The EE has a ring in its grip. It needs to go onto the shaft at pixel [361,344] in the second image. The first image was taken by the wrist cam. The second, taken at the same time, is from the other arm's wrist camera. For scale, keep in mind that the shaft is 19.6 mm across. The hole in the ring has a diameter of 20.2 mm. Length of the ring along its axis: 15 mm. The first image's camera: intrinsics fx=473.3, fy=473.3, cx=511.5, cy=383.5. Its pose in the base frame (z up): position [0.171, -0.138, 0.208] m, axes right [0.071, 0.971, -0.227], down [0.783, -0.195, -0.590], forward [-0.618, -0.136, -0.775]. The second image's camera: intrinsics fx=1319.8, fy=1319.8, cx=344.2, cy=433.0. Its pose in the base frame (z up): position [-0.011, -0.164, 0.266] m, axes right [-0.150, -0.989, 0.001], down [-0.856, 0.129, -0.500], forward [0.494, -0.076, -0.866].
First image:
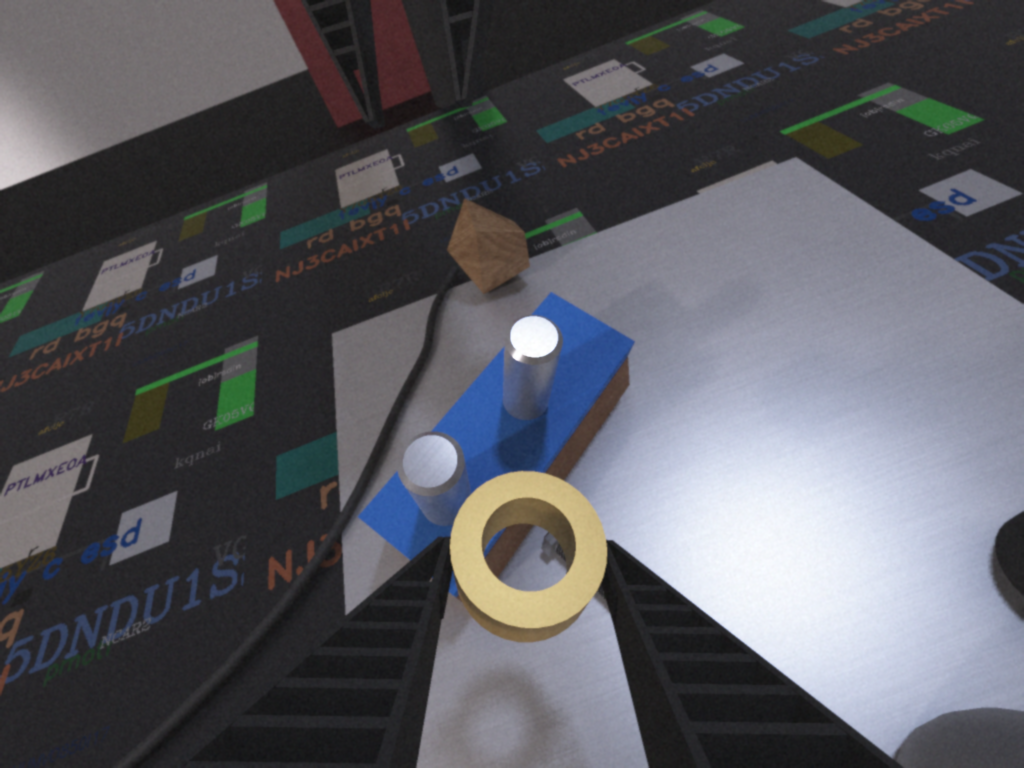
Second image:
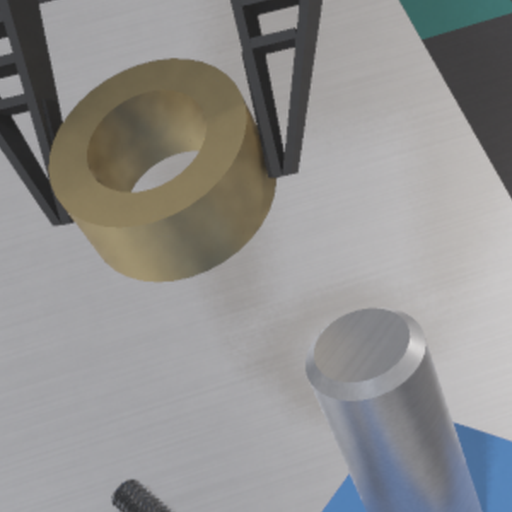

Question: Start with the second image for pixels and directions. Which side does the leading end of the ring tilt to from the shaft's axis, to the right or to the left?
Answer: Right
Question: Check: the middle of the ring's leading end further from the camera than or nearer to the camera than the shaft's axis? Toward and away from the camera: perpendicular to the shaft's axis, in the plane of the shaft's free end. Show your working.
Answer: The second image: leading end at [182, 199], shaft at [361, 344]
The first image: leading end at [524, 564], shaft at [430, 460]
Let g be the gap along the axis, d the offset away from the second image's camera, and s the offset to the right in the second image
s ≈ -17.3 mm
In the second image it looks 33.3 mm out along the axis: 0.72 g + 0.7 d + 0.04 s = 33.3
In the first image it looks -31.6 mm out along the axis: 0.32 g - 0.93 d + 0.16 s = -31.6
Solving: g = 12.8 mm, d = 35.4 mm
Answer: Further
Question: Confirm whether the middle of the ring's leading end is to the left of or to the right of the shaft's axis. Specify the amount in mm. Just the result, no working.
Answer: Left, 17.3 mm
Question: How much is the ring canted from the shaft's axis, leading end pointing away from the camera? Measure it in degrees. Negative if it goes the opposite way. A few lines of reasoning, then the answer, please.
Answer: Leading end at [182, 199]
10 mm back along its center line: [159, 161]
If it were straight, that would be at [160, 152]
The difference has a component of 6.8 px nearer to the camera
At about 3.54 px/mm, that's 6.8 / 3.54 = 1.9 mm
Its rear end leans asin(1.9 / 10) = 11° that way, so its leading end points further from the camera
Answer: 11
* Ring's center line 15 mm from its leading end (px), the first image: [528, 542]
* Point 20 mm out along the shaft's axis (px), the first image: [420, 437]
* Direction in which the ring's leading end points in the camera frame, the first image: [-0.04, 0.61, 0.79]
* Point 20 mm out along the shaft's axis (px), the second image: [326, 251]
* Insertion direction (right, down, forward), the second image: [0.27, 0.62, 0.74]
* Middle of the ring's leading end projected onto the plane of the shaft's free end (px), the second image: [209, 255]
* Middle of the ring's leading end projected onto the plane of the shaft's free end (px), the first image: [521, 569]
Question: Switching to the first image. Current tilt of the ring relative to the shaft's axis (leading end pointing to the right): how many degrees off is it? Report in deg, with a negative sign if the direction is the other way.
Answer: -1
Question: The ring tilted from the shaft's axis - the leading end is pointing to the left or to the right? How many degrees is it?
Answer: Left, 1°
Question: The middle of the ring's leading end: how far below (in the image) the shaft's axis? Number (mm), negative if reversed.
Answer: 29.3
